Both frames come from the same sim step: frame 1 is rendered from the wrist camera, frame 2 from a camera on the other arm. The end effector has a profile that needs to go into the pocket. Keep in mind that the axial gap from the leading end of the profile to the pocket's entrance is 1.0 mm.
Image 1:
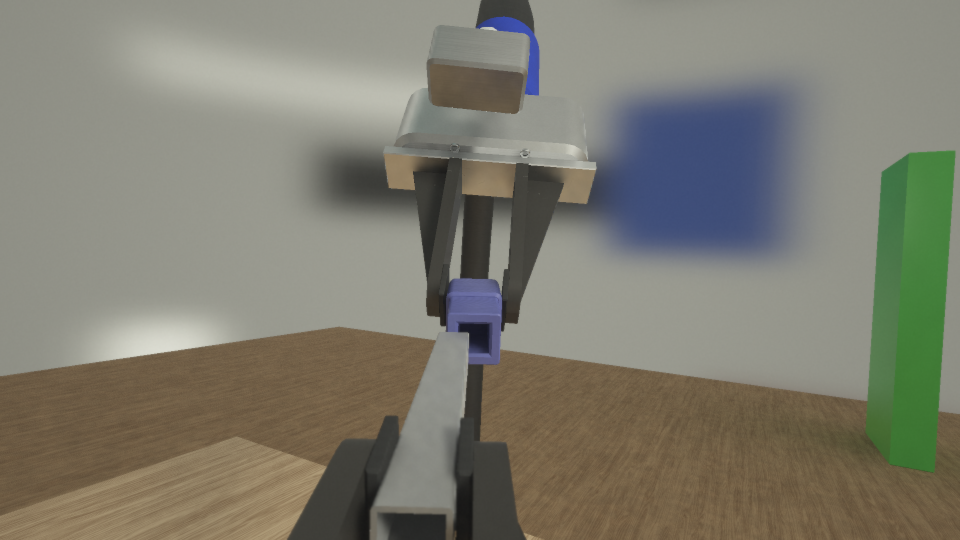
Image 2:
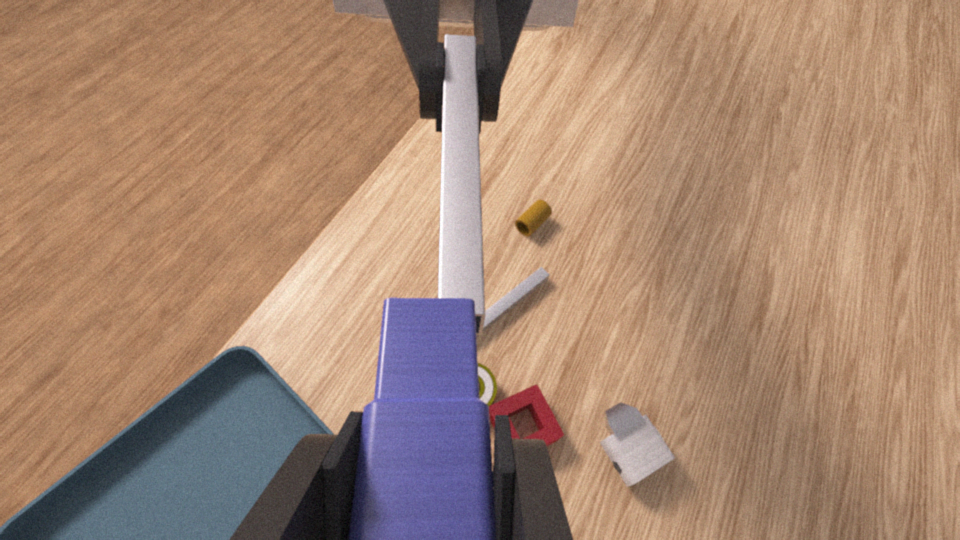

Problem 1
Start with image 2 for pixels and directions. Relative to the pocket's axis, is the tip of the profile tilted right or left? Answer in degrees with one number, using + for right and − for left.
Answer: -0.9
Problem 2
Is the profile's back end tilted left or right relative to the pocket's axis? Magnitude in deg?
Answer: Right, 0.9 degrees
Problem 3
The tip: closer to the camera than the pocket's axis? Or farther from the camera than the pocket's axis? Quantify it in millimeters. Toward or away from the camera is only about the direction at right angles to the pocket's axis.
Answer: Farther, 2.5 mm
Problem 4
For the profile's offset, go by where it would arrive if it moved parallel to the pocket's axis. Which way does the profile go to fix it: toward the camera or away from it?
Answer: Toward the camera, 2.5 mm.
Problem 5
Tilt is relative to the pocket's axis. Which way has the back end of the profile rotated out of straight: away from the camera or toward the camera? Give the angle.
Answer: Toward the camera, 7.0°
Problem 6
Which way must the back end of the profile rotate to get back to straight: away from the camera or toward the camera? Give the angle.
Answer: Away from the camera, 7.0°
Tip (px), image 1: [453, 347]
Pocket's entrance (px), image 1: [473, 339]
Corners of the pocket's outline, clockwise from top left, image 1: [458, 324], [489, 324], [488, 354], [457, 354]
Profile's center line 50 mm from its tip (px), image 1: [441, 401]
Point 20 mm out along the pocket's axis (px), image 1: [473, 363]
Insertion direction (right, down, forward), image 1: [-0.01, -0.20, 0.98]
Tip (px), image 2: [460, 324]
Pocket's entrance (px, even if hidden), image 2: [429, 322]
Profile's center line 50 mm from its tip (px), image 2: [460, 157]
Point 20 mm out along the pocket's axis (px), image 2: [431, 250]
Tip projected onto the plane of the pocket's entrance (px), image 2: [460, 328]
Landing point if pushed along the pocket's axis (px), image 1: [453, 346]
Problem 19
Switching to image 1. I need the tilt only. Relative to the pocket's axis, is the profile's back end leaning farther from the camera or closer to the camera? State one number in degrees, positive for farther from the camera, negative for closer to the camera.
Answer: -7.0
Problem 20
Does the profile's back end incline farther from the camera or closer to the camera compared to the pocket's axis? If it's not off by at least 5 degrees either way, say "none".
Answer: Closer
